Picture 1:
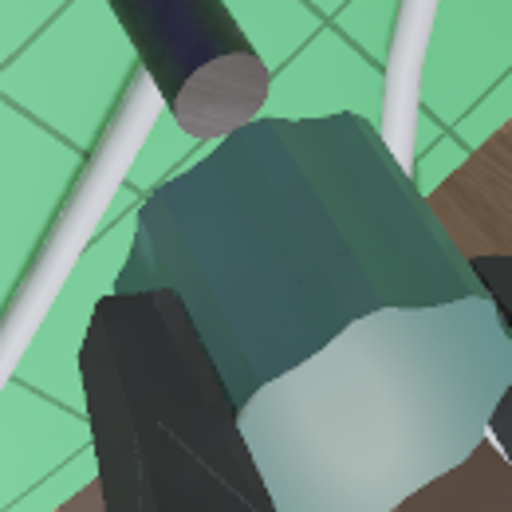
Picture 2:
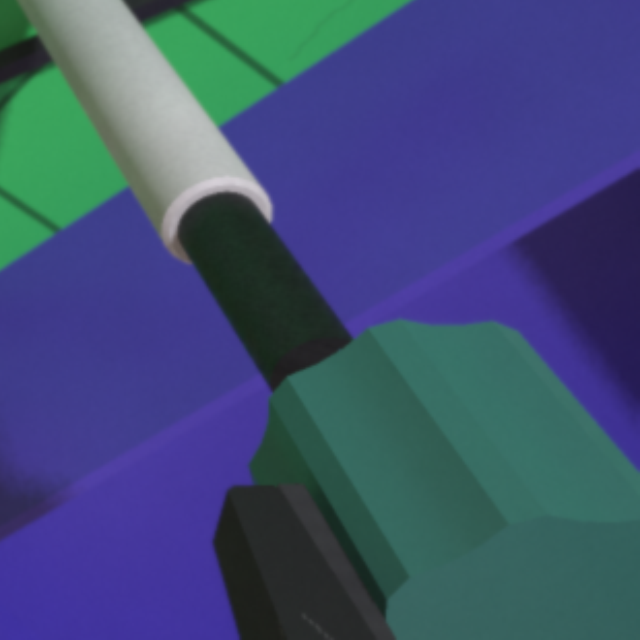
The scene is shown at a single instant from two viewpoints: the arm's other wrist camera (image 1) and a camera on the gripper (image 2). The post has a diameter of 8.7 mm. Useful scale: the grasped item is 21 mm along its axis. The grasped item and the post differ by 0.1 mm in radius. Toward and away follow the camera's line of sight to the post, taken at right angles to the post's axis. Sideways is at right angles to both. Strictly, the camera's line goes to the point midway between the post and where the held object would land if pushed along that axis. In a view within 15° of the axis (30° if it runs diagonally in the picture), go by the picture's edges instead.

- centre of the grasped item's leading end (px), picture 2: (401, 432)
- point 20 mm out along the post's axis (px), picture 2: (431, 542)
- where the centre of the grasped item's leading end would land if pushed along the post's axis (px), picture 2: (335, 338)
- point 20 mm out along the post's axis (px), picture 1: (320, 260)
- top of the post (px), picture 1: (222, 96)

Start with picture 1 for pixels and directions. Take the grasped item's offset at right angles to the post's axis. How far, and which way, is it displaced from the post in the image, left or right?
3.0 mm left

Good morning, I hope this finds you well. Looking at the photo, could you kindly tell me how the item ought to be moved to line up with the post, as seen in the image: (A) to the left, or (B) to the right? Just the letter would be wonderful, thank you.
B

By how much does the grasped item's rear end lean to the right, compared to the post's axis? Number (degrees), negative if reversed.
1
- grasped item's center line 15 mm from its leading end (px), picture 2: (499, 574)
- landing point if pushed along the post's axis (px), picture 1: (204, 138)
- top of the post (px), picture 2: (318, 374)

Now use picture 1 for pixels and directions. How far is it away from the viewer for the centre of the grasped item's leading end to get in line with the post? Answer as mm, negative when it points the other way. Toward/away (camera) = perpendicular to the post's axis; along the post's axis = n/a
-3.0
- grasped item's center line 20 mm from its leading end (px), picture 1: (363, 419)
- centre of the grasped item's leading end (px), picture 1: (259, 234)

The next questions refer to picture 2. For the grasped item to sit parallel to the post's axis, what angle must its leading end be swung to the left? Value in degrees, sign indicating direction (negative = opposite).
1
